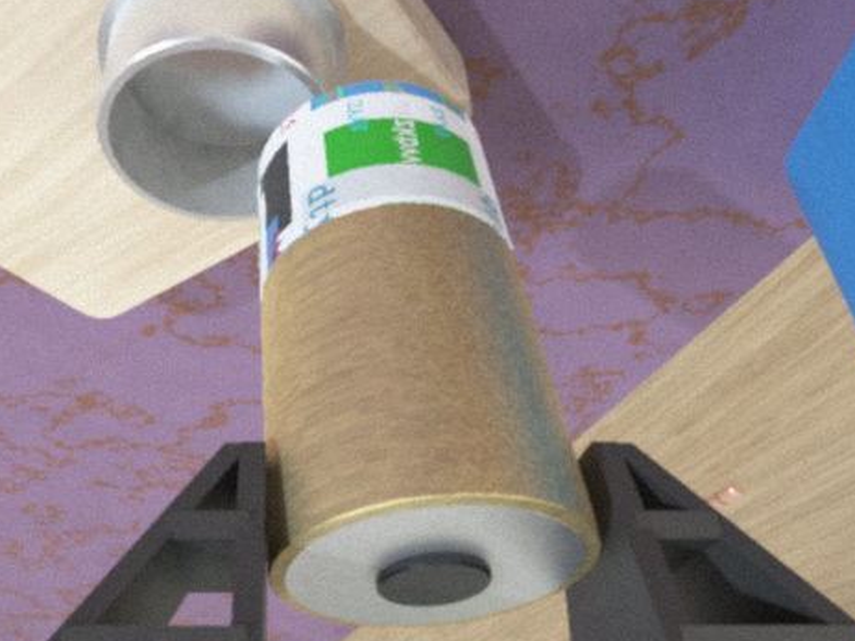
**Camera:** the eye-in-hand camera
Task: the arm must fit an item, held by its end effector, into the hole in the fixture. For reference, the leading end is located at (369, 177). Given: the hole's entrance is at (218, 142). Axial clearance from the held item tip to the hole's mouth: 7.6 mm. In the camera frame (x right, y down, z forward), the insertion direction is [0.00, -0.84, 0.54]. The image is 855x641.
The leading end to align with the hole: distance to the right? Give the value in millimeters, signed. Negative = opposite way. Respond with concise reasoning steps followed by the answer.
Leading end at (369, 177), hole at (218, 142)
Gap along the axis ≈ 7.6 mm
Pushed straight in, it lands at (366, 141)
Its miss has a component of 147.1 px to the right
Scale that way ≈ 6.52 px/mm
Offset = 147.1 / 6.52 = 22.6 mm
=> -22.6

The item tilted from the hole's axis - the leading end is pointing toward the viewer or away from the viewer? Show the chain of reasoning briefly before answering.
If it were straight, the item would be seen about 46° from end-on
It's seen about 41° from end-on
Its rear end leans 46 - 41 = 5° toward the viewer, so its leading end points away from the viewer
=> away

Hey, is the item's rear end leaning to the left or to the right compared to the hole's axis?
right
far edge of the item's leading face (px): (362, 255)
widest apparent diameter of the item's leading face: 226 px
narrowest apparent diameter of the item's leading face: 173 px
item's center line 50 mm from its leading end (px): (416, 477)
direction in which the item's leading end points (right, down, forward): [-0.04, -0.78, 0.62]
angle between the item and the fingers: 6°
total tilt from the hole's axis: 6°
